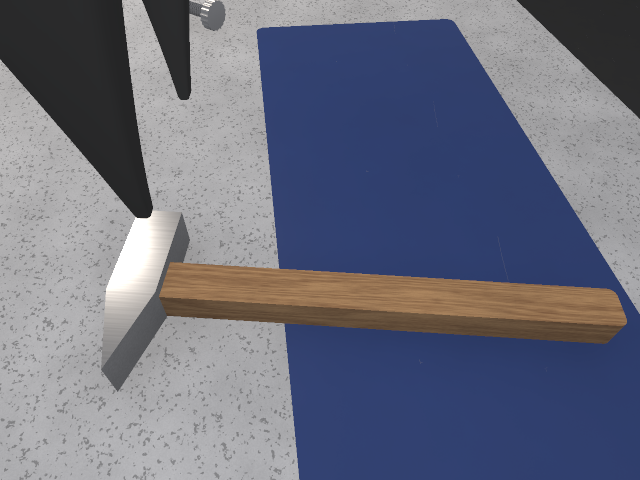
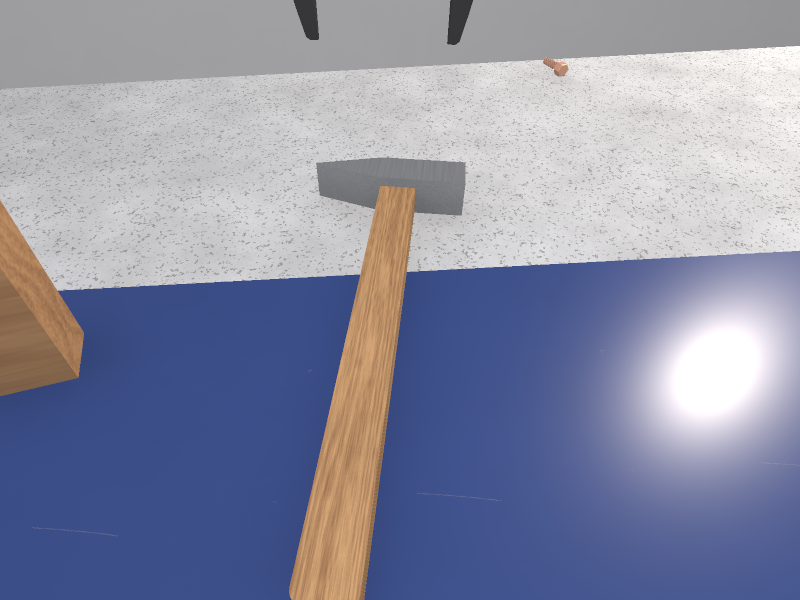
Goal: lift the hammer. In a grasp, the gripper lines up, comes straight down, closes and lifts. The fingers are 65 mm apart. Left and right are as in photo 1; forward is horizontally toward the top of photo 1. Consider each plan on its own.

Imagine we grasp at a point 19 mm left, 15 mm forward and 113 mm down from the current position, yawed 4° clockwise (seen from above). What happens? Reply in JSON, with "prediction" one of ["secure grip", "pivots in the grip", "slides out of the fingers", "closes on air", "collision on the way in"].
{"prediction": "secure grip"}

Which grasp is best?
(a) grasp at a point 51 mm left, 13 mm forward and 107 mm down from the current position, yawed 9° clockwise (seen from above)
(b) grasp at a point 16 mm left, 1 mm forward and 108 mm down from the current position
(b)

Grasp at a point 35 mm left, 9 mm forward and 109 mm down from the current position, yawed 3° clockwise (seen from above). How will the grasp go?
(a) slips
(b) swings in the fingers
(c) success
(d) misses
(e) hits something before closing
e
